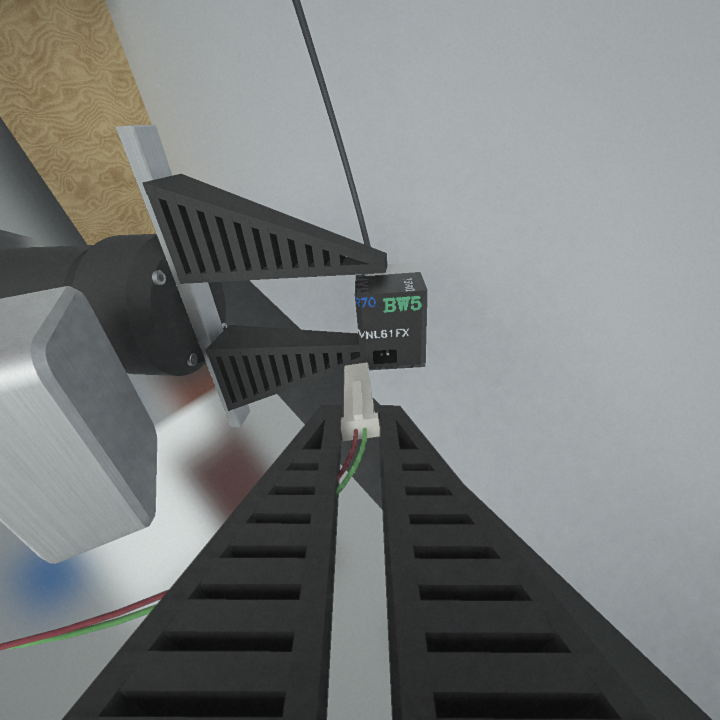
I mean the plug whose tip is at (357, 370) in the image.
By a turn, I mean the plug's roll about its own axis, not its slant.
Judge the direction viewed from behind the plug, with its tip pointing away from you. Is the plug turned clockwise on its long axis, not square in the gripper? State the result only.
No
